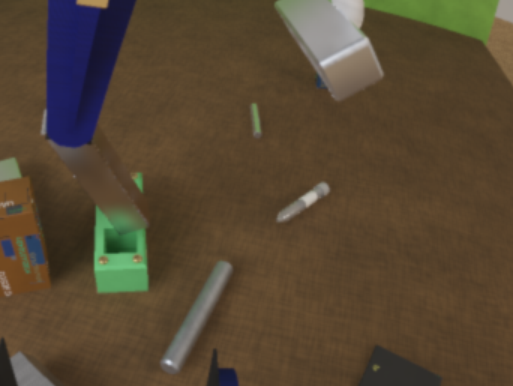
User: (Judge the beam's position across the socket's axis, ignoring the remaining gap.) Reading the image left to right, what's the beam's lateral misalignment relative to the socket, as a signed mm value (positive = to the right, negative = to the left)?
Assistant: +9.0 mm
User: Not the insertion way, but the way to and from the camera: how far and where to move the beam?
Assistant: 7.8 mm closer to the camera
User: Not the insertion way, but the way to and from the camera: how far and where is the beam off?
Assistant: 7.8 mm too far from the camera
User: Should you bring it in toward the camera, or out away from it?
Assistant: In toward the camera
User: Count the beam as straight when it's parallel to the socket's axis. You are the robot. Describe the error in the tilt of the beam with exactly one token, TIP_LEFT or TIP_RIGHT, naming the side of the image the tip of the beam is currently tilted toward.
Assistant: TIP_RIGHT
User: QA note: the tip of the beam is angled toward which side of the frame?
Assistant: Right
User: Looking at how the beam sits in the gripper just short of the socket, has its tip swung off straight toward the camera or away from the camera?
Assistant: Its tip has swung 4° away from the camera.
